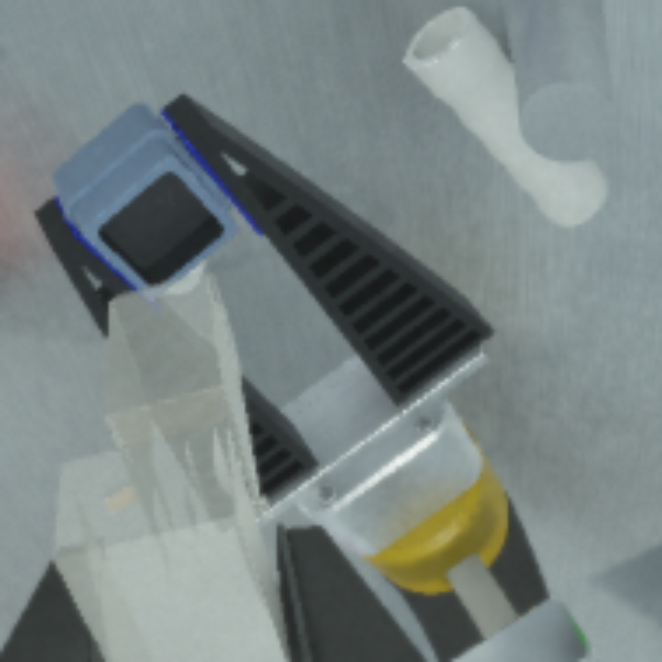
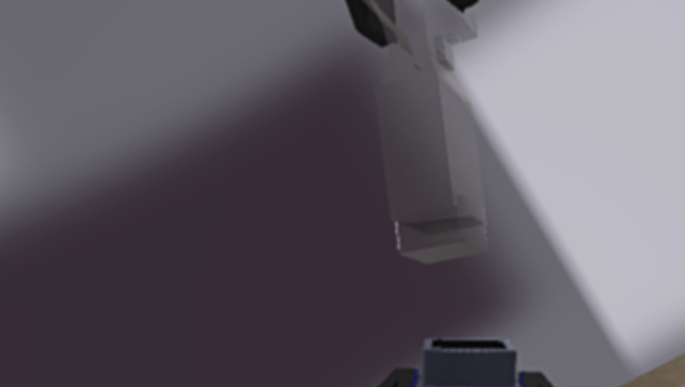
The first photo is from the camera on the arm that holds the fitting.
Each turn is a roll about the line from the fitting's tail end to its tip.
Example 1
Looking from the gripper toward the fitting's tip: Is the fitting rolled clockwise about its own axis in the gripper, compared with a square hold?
no
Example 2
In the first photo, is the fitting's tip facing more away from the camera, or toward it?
away
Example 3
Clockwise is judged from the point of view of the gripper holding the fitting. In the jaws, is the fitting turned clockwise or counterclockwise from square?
counterclockwise
